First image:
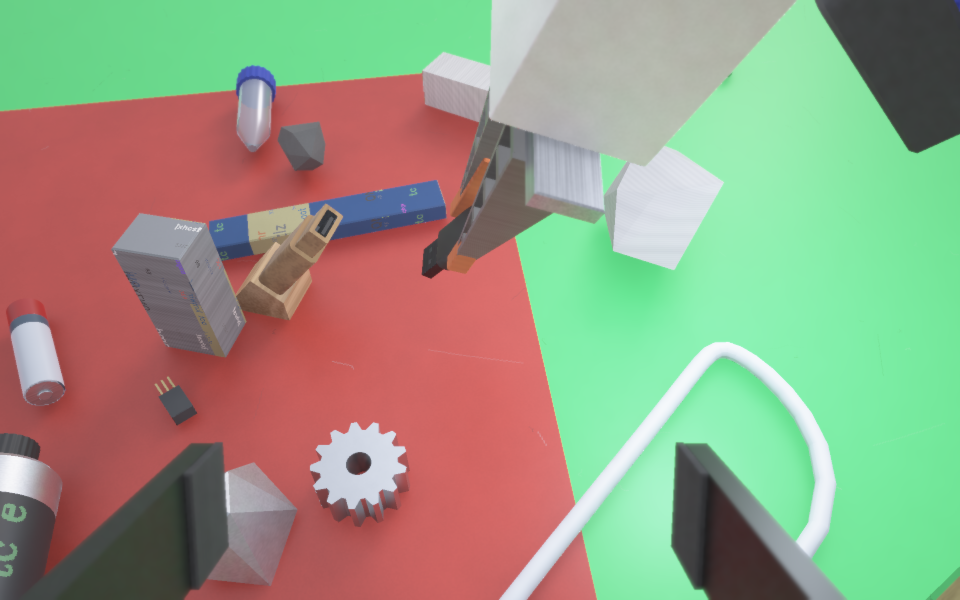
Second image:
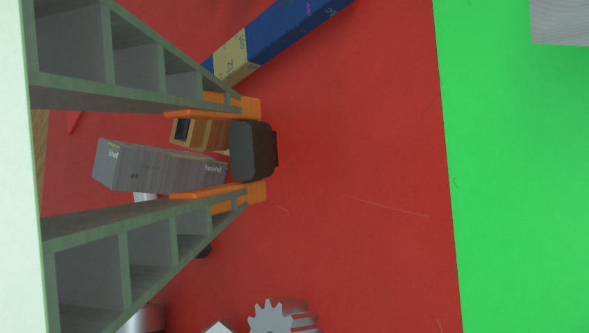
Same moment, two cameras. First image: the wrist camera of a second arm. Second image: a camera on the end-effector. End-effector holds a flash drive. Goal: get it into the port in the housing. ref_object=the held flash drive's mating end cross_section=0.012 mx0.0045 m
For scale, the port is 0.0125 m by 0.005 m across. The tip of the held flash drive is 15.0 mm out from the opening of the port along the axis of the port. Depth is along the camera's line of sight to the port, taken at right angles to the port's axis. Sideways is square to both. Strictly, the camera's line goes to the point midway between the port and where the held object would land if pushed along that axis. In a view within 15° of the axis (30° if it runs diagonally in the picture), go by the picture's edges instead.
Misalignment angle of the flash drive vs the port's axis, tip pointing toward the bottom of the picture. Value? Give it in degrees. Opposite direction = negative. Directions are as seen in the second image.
0
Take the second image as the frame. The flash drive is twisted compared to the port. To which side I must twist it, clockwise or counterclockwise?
Clockwise
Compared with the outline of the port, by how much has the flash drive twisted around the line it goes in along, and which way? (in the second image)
Anticlockwise, 18°.
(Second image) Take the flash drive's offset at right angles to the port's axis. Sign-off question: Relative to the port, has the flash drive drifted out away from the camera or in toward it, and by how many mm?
In toward the camera, 38.0 mm
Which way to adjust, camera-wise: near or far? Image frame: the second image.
Far.
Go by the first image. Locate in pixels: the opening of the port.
x=326, y=223
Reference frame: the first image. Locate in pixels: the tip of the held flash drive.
x=427, y=264
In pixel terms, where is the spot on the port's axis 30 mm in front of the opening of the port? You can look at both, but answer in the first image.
x=364, y=184
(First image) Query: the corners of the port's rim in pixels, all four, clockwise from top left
x=327, y=208, x=338, y=216, x=325, y=238, x=314, y=230
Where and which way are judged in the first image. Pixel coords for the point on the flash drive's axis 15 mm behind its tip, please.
x=449, y=247
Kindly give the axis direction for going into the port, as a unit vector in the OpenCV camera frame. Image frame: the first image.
[-0.59, 0.39, 0.71]
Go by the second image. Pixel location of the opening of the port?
x=183, y=125
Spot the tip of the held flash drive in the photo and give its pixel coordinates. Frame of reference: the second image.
x=271, y=149
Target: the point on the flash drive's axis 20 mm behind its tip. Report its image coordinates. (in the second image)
x=256, y=150
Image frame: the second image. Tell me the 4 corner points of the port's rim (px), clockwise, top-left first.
x=180, y=107, x=192, y=110, x=185, y=142, x=173, y=139
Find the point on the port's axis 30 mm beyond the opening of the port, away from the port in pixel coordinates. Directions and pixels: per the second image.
x=145, y=121
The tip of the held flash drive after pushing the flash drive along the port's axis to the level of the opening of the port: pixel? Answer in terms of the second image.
x=279, y=148
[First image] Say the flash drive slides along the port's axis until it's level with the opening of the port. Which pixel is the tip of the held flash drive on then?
x=406, y=280
